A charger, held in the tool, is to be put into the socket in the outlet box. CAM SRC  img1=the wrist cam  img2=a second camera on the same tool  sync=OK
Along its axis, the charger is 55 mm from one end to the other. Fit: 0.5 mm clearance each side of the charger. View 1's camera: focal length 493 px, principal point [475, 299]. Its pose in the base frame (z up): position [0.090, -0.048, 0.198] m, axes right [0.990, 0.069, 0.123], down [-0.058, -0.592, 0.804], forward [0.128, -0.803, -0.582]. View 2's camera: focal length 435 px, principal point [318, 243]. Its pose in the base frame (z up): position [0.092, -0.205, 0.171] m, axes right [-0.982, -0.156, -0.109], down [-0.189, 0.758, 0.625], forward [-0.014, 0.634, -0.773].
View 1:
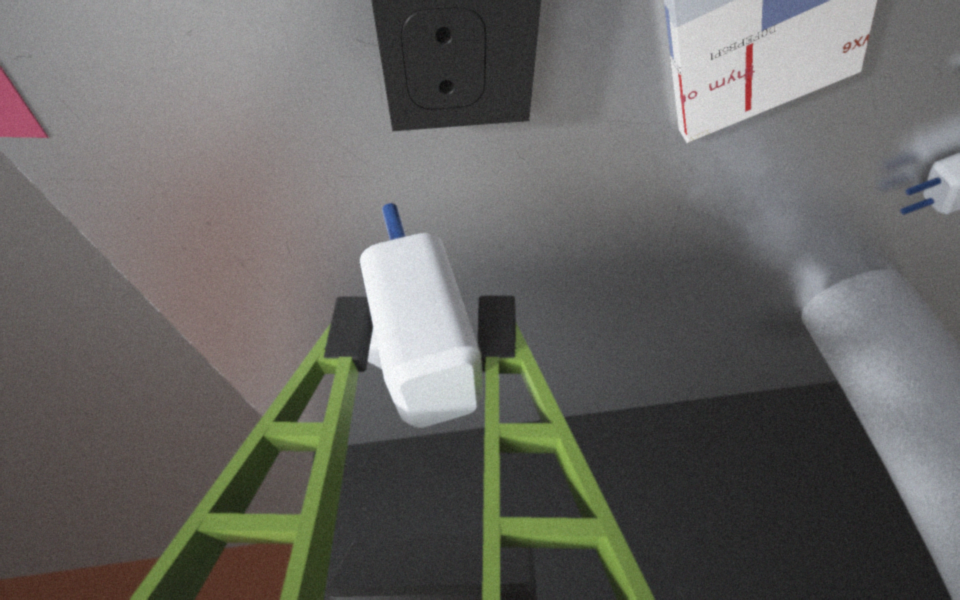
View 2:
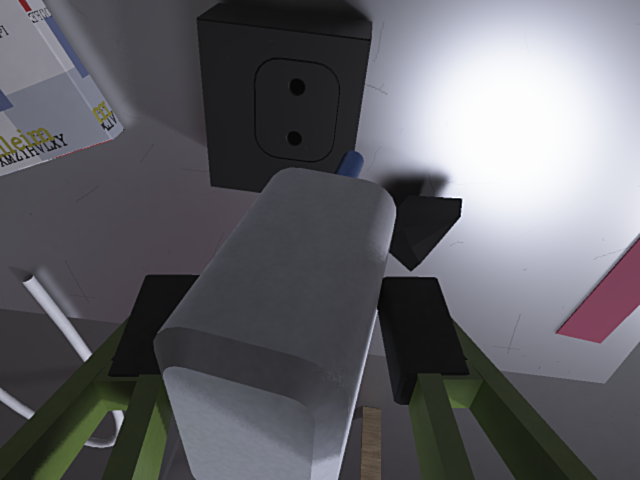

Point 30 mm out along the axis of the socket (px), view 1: [453, 111]
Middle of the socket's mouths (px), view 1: [445, 62]
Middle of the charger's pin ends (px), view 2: [349, 200]
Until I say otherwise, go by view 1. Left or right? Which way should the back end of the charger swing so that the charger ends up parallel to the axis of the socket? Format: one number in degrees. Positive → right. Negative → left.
-9
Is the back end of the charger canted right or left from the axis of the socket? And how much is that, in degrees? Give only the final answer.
Right, 9°
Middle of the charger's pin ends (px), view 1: [395, 231]
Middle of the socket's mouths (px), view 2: [295, 113]
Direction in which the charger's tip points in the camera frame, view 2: [0.27, -0.59, 0.76]
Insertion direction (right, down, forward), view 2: [0.11, -0.62, 0.77]
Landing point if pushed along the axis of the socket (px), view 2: [360, 86]
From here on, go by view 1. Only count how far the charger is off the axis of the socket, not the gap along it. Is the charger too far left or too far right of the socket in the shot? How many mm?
Left, 21.4 mm
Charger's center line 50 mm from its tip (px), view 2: [261, 409]
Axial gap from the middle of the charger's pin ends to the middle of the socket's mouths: 69.4 mm
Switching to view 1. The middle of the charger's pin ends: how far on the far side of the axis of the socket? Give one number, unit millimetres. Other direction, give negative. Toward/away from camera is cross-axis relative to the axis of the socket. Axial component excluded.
12.3
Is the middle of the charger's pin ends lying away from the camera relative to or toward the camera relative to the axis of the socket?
Away
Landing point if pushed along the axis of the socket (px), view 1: [390, 98]
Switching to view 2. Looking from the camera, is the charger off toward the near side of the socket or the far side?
Near side
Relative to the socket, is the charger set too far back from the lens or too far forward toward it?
Too far forward toward the lens, 15.3 mm.
